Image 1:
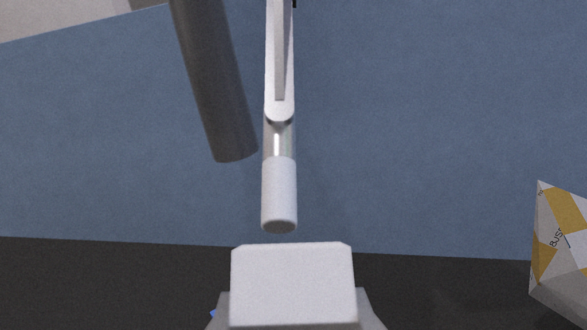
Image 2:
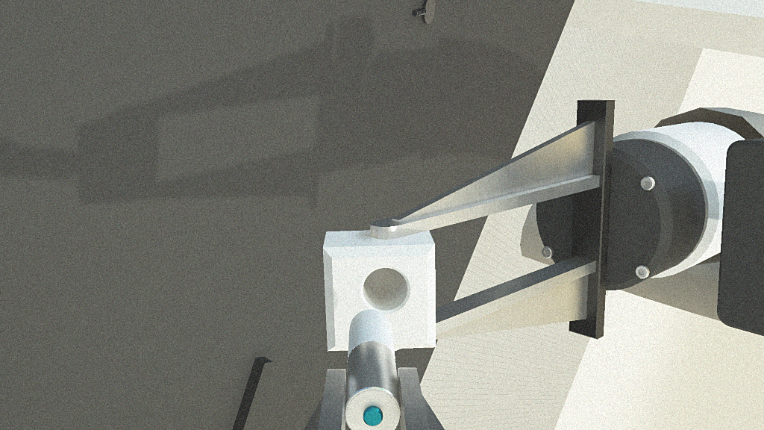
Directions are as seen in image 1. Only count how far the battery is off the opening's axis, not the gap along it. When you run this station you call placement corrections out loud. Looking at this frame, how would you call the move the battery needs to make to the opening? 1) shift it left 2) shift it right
2

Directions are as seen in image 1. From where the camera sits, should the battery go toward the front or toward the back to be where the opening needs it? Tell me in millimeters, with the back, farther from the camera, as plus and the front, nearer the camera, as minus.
-4 mm
